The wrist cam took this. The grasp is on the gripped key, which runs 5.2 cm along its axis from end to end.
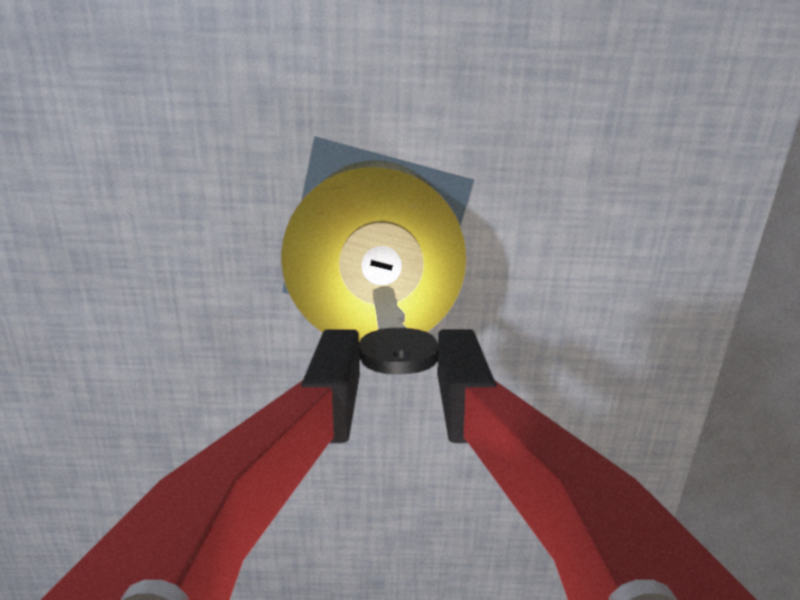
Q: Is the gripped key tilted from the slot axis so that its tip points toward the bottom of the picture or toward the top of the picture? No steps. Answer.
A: Up
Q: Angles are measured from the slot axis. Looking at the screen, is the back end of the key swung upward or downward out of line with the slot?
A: downward
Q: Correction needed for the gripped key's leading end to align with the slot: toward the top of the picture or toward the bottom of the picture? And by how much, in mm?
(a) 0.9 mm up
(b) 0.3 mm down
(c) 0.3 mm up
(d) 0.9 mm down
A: a
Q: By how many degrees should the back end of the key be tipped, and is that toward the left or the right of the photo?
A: 4°, toward the left.
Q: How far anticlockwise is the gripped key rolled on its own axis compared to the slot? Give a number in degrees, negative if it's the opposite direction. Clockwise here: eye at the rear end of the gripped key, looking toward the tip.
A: +15
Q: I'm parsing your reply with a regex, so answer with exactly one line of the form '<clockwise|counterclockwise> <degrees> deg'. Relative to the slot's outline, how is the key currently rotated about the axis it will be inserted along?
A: counterclockwise 15 deg
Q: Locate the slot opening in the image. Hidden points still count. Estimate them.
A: x=381, y=265
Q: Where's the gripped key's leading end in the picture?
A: x=384, y=289
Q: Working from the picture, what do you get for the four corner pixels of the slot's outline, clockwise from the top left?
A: x=370, y=258, x=394, y=264, x=392, y=272, x=368, y=266
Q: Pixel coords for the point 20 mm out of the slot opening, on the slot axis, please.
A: x=381, y=279
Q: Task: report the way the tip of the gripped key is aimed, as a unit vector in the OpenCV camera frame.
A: [-0.10, -0.38, 0.92]
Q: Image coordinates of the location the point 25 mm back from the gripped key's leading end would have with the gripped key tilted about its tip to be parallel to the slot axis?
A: x=385, y=314
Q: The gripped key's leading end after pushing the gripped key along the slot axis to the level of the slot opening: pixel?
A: x=384, y=267
